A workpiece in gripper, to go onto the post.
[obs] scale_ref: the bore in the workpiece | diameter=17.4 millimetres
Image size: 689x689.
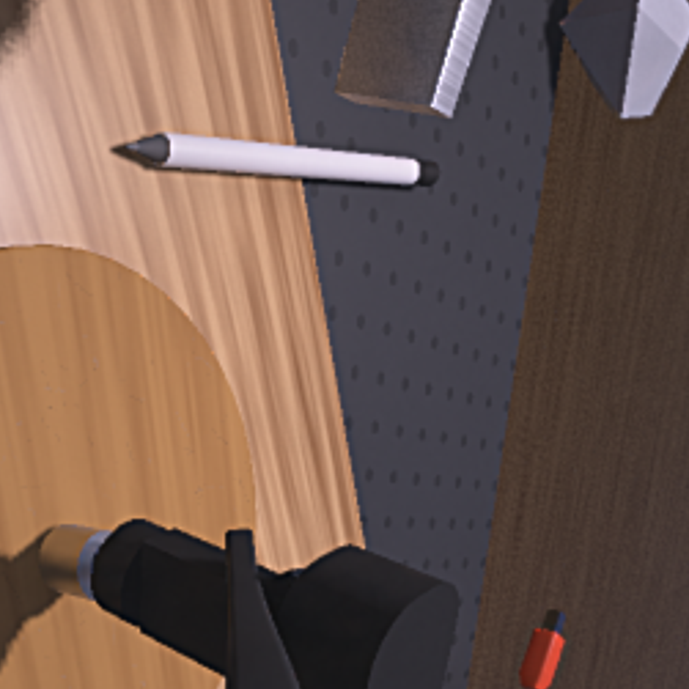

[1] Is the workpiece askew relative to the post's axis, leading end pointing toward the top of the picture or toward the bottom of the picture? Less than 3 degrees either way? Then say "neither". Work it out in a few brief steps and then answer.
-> Leading end at x=126, y=565
50 mm back along its center line: x=315, y=657
If it were straight, that would be at x=317, y=604
The difference has a component of 53.1 px toward the bottom of the picture
At about 5.46 px/mm, that's 53.1 / 5.46 = 9.7 mm
Its tail end leans asin(9.7 / 50) = 11° that way, so its leading end points toward the top of the picture
So: up
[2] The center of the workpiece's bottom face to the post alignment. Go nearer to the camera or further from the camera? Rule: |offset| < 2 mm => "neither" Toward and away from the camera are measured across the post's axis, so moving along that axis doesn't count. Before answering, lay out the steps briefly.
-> Leading end at x=126, y=565, post at x=110, y=567
Gap along the axis ≈ 9.4 mm
Pushed straight on, it lands at x=97, y=560
Its miss has a component of 14.7 px nearer to the camera
Scale that way ≈ 3.3 px/mm
Offset = 14.7 / 3.3 = 4.5 mm
So: further
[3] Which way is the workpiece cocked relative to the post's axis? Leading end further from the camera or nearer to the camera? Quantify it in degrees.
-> nearer, 5 degrees
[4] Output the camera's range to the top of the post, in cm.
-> 22.3 cm
